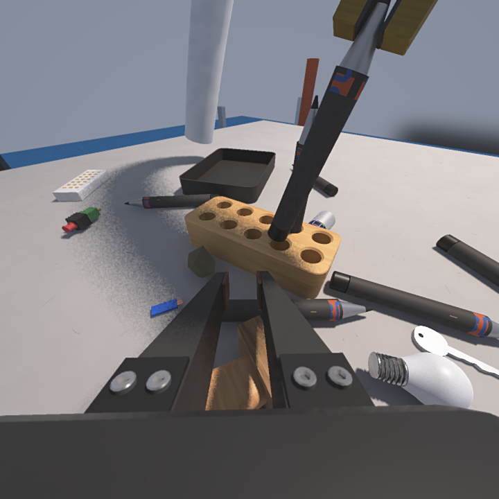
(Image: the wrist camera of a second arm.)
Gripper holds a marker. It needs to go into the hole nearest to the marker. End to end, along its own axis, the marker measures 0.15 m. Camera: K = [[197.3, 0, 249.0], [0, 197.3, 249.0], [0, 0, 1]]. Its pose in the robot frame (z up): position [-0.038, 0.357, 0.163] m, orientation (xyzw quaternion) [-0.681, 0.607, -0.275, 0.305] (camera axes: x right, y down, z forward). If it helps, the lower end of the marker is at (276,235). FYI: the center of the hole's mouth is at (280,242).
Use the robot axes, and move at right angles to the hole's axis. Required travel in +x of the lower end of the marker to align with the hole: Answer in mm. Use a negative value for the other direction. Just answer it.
+4

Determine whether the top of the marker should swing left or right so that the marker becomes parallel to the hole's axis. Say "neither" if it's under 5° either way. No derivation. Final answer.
Left

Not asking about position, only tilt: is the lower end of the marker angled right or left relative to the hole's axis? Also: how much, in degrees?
Left, 14°

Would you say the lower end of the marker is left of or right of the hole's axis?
Left

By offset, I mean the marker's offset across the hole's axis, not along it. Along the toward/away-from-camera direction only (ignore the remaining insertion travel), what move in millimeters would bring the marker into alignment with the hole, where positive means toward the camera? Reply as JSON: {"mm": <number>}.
{"mm": -4}

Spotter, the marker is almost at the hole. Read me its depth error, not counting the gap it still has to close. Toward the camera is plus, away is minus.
+4 mm

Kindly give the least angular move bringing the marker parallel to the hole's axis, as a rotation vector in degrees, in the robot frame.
[-14, 1, 0]

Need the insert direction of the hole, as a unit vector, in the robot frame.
[0.00, 0.00, -1.00]

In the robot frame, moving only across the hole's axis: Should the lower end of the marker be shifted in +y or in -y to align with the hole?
-y

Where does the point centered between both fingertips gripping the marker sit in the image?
(367,37)

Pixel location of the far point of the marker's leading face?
(277,230)

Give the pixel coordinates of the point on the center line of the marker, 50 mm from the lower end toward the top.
(298,188)

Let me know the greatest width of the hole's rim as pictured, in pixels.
20 px

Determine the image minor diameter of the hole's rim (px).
12 px

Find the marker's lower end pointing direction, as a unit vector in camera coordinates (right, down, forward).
[-0.25, 0.69, 0.68]

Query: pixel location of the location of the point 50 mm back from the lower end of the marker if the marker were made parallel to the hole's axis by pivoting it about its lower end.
(282,184)

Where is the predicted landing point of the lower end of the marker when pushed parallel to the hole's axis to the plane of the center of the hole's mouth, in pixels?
(275,245)
